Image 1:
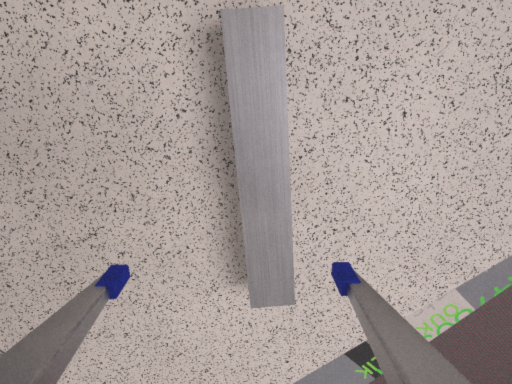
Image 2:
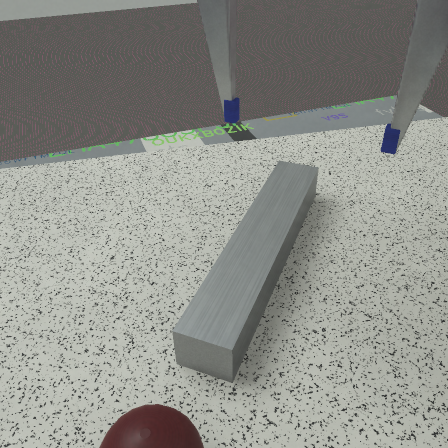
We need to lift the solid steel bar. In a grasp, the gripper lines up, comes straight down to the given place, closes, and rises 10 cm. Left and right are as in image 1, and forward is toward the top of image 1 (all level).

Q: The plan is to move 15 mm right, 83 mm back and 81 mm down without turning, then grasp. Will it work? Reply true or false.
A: false

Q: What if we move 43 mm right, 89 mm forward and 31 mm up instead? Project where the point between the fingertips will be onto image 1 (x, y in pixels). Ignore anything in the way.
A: [396, 21]

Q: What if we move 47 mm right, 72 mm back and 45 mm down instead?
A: [308, 320]

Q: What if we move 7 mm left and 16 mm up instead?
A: [211, 294]
